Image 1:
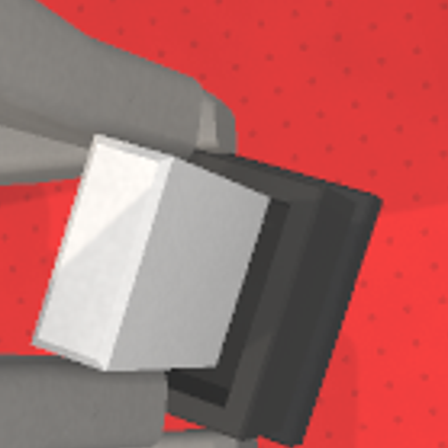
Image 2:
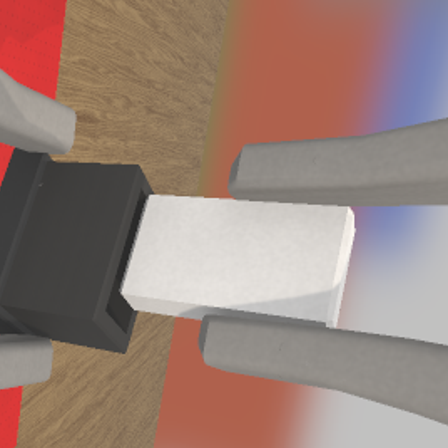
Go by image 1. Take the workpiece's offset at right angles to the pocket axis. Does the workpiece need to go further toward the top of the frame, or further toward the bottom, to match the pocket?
Further toward the bottom
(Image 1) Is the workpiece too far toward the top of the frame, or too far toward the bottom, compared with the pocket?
Too far toward the top
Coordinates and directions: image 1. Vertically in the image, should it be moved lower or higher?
Lower
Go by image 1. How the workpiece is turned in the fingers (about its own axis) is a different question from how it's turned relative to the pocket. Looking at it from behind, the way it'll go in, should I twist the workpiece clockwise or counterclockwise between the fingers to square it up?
counterclockwise
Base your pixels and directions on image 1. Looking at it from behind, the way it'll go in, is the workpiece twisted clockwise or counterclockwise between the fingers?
clockwise
